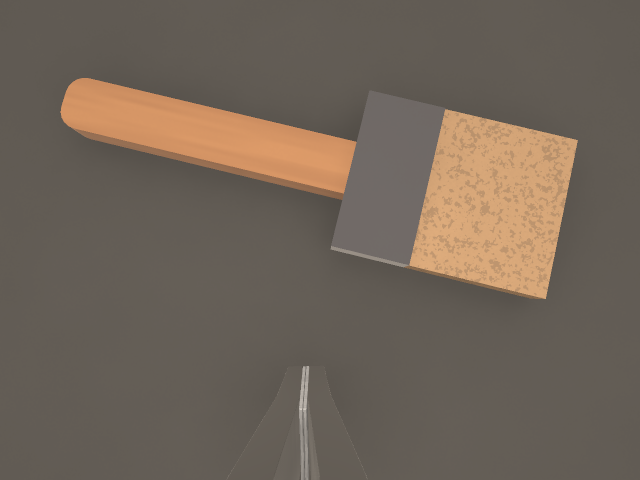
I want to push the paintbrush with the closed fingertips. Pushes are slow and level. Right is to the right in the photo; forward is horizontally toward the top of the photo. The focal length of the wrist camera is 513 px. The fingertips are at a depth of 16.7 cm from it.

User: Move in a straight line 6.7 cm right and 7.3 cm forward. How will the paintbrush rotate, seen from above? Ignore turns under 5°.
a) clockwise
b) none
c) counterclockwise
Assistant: c

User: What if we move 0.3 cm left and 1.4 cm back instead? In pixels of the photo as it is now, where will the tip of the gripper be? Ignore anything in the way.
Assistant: (298, 442)
